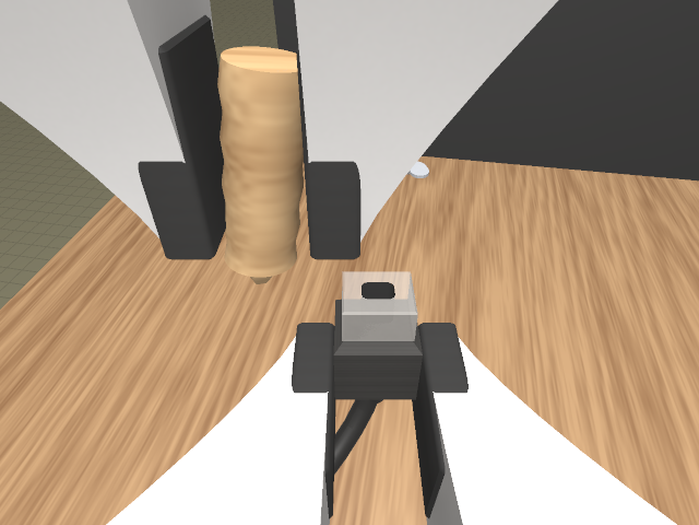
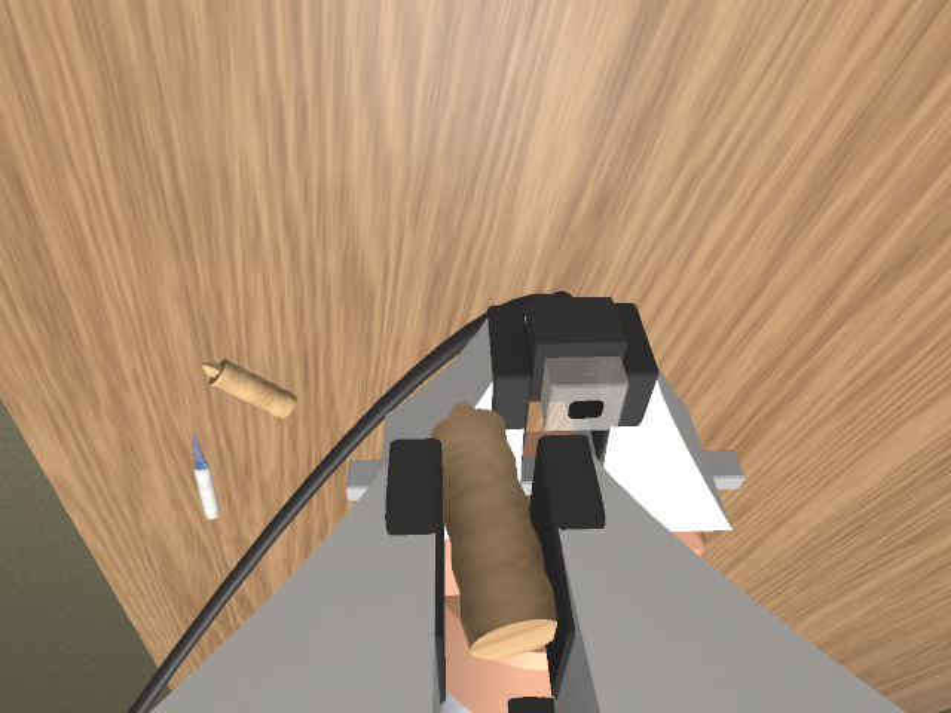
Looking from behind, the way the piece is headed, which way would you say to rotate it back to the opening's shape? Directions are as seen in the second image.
Clockwise.
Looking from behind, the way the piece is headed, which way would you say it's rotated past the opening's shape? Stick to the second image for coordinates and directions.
Counterclockwise.
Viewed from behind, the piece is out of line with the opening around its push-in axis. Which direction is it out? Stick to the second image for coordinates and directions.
Counterclockwise
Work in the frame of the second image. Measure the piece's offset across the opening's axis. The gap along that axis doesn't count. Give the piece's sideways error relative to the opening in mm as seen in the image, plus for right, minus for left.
-20.5 mm
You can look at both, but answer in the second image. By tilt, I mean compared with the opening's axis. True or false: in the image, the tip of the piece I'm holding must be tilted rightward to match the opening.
True
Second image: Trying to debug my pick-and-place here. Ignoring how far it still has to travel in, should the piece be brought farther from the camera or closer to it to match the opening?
Farther
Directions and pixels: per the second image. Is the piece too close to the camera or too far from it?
Too close
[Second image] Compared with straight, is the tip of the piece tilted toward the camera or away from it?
The tip is tilted 3° toward the camera.
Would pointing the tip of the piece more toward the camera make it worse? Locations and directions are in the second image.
Yes
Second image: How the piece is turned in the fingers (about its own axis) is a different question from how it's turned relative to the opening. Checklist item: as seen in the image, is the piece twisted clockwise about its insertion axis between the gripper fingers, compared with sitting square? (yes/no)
No
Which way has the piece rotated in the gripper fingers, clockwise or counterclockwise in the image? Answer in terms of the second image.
Counterclockwise
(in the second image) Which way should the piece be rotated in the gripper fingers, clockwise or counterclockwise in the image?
Clockwise
